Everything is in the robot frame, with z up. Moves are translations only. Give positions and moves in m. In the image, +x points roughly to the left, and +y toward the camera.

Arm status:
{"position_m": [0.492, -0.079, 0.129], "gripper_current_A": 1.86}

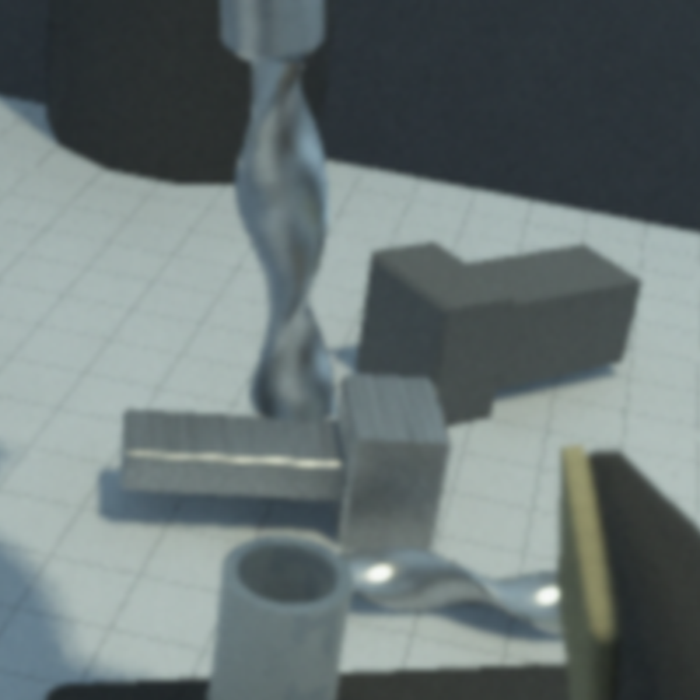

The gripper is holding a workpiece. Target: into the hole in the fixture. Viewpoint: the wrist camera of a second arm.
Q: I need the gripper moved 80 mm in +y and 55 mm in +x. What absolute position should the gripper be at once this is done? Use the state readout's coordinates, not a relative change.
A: [0.547, 0.001, 0.129]
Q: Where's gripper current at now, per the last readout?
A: 1.86 A
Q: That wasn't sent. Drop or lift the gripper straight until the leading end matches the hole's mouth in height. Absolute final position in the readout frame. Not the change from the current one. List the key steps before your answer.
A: Now at [0.492, -0.079, 0.129]
Move by [0.000, 0.000, -0.023]
x: 0.492 + 0.000 = 0.492
y: -0.079 + 0.000 = -0.079
z: 0.129 - 0.023 = 0.106
Answer: [0.492, -0.079, 0.106]
